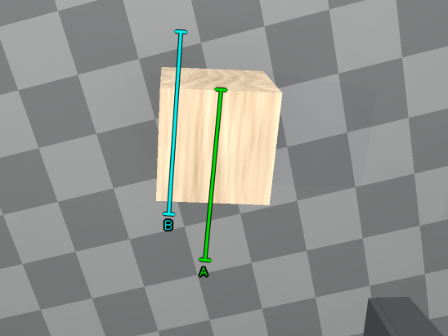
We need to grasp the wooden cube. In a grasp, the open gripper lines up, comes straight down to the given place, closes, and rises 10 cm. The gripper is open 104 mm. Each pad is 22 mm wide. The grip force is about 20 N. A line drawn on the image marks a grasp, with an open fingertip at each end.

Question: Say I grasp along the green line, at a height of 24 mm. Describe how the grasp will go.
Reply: A finger hits the wooden cube on the way in.
